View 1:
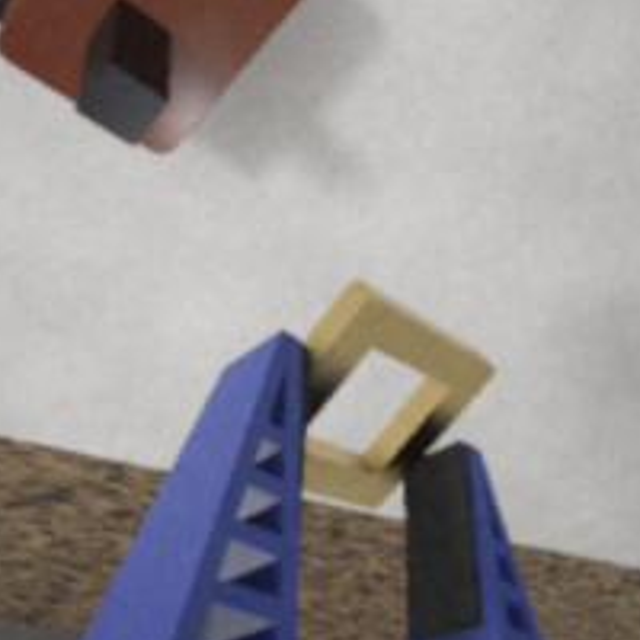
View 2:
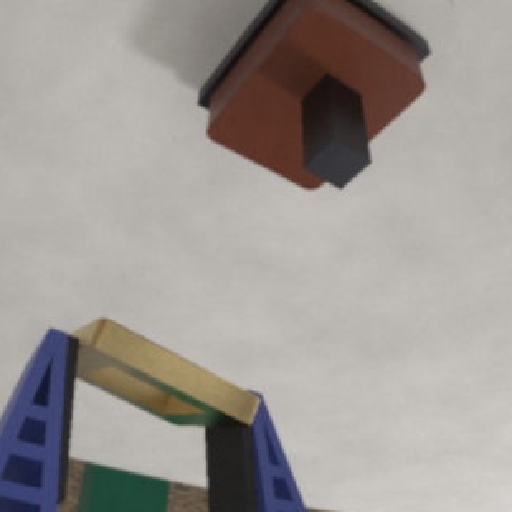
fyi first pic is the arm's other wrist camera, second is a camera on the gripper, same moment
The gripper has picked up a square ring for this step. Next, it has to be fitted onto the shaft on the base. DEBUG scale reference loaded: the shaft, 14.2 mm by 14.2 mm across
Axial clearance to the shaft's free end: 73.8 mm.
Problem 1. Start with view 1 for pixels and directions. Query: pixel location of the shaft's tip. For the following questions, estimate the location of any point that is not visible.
[122, 106]
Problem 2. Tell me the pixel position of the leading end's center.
[359, 395]
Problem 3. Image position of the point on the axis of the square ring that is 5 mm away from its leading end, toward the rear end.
[371, 413]
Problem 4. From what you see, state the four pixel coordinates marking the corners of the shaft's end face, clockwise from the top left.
[109, 62], [169, 103], [133, 147], [73, 110]
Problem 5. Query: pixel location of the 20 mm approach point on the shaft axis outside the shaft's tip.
[116, 158]
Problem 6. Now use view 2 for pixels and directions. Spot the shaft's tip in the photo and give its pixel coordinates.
[337, 165]
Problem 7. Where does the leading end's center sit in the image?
[150, 367]
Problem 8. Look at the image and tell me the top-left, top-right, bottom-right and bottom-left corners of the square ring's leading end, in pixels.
[55, 339], [102, 315], [263, 399], [185, 404]
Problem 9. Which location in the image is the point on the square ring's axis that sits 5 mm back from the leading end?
[142, 388]
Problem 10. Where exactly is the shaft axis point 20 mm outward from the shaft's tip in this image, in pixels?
[341, 216]
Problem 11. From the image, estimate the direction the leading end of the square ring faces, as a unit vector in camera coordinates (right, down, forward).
[0.37, -0.88, 0.29]
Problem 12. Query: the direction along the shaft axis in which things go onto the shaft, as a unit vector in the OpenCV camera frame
[0.13, -0.85, 0.52]
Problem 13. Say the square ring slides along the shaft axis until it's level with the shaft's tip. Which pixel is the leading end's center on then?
[187, 137]
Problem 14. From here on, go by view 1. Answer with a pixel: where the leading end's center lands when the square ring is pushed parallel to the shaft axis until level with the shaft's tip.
[312, 159]
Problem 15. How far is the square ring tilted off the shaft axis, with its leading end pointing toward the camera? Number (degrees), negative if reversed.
-9.4
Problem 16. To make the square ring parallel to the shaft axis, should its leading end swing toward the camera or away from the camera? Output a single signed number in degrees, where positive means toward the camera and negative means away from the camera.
9.4
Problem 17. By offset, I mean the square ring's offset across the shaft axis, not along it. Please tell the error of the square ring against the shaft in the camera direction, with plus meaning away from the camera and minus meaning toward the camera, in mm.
+13.2 mm
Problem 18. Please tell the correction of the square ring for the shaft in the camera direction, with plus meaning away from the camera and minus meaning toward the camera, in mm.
-13.2 mm
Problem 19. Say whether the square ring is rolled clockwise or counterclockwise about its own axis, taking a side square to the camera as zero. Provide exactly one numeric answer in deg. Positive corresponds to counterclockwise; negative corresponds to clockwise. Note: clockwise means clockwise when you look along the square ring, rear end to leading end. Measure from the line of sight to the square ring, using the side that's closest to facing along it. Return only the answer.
21.9
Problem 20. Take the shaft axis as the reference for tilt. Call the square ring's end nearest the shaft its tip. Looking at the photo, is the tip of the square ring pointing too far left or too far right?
It's pointing too far left.
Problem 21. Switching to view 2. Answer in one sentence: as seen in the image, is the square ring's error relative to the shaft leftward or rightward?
Its error is leftward.
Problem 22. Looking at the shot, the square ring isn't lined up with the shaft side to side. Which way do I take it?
Right
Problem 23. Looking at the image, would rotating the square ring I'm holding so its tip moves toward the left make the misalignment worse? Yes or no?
No
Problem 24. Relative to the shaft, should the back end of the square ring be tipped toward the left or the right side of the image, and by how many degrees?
Toward the right side, 15.4 degrees
